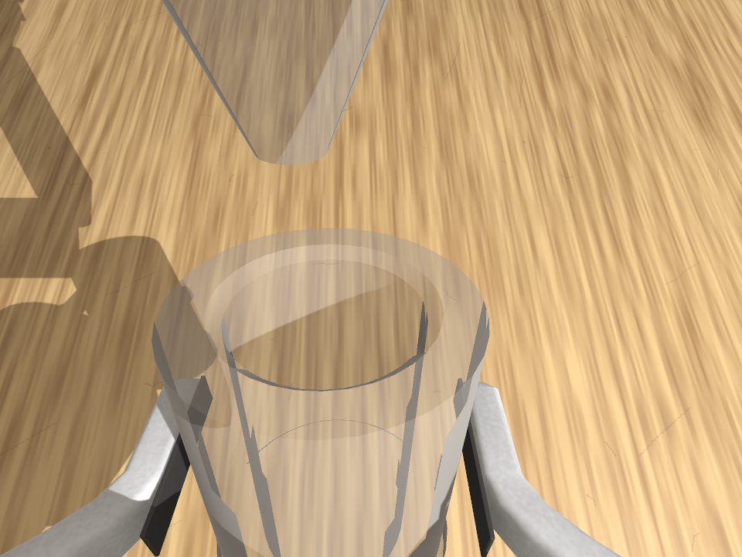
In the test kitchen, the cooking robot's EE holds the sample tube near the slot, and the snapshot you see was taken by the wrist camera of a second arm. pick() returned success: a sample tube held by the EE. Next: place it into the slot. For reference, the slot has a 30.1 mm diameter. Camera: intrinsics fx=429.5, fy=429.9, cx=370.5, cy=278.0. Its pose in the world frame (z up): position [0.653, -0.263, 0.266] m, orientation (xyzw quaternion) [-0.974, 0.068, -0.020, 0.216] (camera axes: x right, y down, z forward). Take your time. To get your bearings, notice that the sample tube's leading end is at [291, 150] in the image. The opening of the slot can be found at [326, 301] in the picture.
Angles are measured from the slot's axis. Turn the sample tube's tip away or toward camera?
toward
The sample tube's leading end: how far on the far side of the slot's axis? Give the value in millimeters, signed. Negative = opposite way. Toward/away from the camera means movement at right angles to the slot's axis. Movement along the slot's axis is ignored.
-8
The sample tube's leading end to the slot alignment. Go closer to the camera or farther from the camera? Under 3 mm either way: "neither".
farther
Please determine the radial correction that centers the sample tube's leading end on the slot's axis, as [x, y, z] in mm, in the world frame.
[3.0, 6.8, -4.4]
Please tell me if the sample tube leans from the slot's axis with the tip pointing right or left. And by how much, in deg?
0.5° right
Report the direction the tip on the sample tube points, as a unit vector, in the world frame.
[-0.09, -0.46, -0.88]
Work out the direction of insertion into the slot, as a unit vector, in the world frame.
[-0.09, -0.51, -0.86]
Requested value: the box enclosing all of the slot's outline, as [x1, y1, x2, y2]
[219, 249, 428, 378]
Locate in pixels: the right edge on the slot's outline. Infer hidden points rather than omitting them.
[426, 295]
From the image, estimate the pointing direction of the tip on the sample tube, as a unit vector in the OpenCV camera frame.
[-0.03, 0.80, 0.60]
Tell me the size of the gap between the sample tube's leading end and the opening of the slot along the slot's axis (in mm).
25
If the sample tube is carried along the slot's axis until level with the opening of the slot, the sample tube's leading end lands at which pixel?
[305, 339]
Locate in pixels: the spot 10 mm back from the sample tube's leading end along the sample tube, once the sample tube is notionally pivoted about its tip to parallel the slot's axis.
[282, 33]
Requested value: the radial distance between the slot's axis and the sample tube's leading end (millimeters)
9
